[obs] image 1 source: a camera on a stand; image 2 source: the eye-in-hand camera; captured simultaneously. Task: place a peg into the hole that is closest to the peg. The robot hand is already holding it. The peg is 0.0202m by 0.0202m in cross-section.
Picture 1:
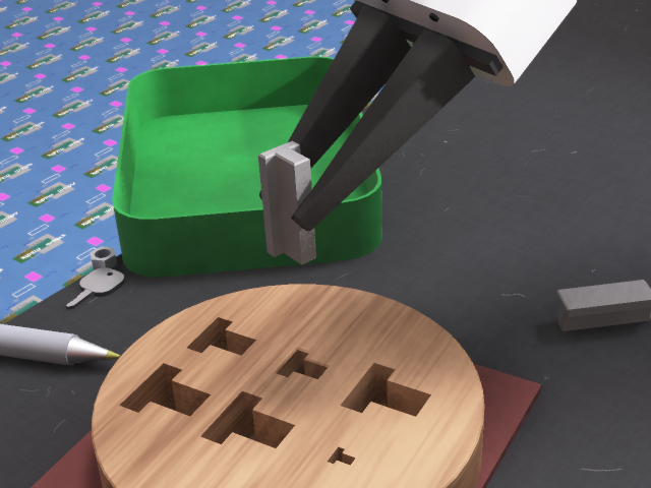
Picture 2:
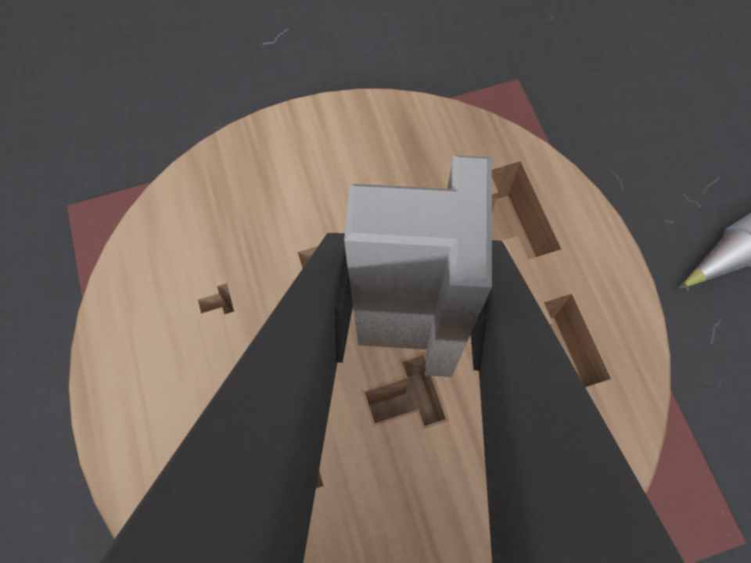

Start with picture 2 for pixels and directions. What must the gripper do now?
Turn the peg 21.5° counterclockwise, as seen from its upper end. Then push it straight in.
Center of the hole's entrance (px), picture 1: (304, 366)
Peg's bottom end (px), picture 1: (296, 254)
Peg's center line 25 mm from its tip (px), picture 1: (292, 210)
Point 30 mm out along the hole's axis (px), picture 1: (301, 320)
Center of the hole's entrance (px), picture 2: (402, 396)
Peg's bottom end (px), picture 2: (406, 329)
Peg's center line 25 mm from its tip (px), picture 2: (410, 289)
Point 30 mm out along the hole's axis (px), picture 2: (403, 374)
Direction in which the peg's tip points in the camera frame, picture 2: [0.01, 0.36, 0.93]
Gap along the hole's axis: 71 mm
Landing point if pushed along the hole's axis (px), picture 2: (401, 394)
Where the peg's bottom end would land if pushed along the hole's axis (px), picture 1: (304, 366)

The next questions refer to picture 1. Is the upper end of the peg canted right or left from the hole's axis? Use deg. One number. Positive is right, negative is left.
-0.5

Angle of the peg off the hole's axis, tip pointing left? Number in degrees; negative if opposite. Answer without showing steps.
-0.5
